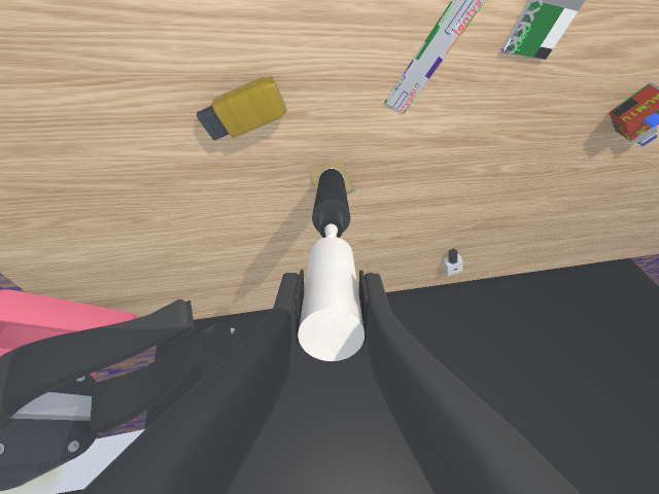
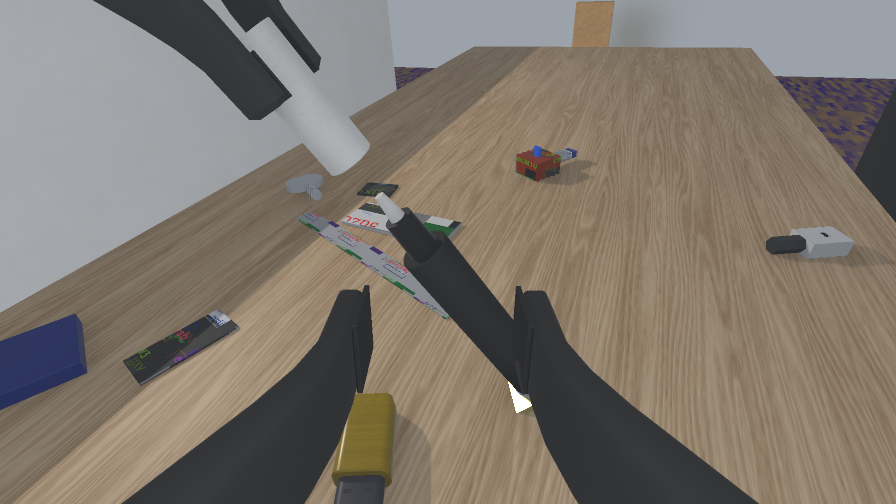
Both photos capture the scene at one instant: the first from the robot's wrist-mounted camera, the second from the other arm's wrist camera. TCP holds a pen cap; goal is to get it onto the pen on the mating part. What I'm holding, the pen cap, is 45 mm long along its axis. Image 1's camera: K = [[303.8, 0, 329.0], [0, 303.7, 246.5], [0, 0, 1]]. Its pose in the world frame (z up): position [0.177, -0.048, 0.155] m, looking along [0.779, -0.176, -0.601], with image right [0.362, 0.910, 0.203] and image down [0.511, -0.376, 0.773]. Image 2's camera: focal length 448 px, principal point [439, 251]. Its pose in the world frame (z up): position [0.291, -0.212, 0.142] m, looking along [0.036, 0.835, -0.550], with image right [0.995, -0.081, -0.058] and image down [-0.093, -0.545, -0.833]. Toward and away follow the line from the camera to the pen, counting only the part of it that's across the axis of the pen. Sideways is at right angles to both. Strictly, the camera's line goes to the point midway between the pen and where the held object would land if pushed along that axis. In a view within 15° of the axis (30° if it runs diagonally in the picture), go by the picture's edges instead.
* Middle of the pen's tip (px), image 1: [331, 239]
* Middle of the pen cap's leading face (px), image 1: [331, 256]
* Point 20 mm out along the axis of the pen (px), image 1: [330, 259]
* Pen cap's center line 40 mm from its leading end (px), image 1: [331, 322]
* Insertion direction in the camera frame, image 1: [0.01, -0.41, 0.91]
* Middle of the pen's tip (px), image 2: [379, 195]
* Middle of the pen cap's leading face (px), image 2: [351, 159]
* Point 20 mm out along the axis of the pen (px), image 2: [341, 150]
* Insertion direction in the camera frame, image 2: [0.55, 0.67, 0.49]
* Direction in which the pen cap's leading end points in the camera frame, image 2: [0.55, 0.67, 0.49]
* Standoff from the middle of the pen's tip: 16 mm
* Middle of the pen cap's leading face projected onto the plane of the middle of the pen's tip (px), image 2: [380, 194]
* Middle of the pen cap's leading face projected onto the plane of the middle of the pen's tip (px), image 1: [331, 240]

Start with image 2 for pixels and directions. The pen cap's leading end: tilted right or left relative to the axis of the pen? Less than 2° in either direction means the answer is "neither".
neither
